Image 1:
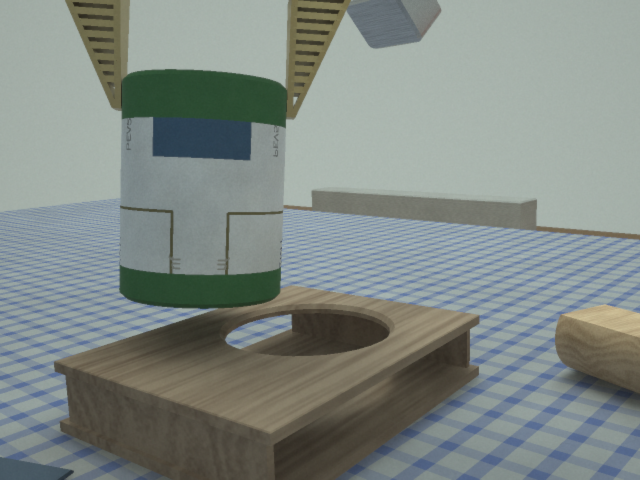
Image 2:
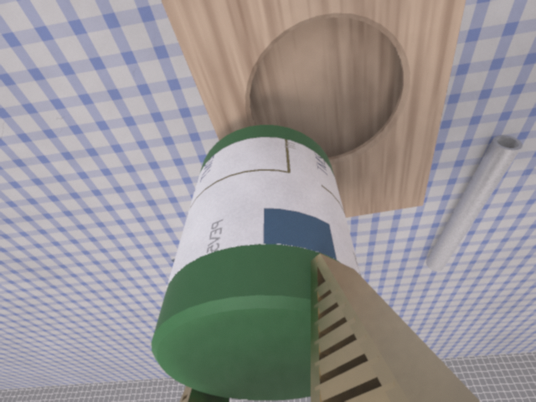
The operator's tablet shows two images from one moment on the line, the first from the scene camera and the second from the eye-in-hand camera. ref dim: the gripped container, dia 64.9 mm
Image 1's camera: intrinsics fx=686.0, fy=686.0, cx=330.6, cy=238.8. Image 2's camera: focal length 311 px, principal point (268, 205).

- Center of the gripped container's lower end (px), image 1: (201, 294)
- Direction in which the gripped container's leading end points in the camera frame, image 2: [0.00, -0.66, 0.75]
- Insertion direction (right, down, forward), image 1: [0.03, 0.98, 0.17]
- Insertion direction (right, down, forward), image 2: [-0.02, -0.73, 0.68]
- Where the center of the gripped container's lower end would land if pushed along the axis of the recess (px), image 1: (203, 330)
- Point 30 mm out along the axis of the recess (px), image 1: (305, 256)
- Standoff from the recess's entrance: 15.2 mm
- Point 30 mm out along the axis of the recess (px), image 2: (337, 144)
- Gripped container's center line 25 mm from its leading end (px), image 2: (266, 217)
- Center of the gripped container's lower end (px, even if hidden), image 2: (266, 183)
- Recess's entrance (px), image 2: (325, 104)
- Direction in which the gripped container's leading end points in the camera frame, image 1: [-0.04, 1.00, 0.09]
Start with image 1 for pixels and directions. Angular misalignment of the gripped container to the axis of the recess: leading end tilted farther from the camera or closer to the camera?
Closer
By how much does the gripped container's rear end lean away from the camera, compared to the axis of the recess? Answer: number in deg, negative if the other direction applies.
5
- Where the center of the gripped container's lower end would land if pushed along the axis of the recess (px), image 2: (266, 163)
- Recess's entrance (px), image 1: (307, 326)
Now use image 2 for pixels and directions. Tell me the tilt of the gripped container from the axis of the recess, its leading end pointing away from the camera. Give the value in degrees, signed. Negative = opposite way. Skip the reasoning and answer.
6
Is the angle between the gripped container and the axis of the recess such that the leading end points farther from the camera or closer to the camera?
Farther
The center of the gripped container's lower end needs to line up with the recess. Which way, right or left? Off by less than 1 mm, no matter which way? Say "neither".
Right
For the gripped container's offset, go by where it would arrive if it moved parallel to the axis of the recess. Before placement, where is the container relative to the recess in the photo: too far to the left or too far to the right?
It's too far to the left.
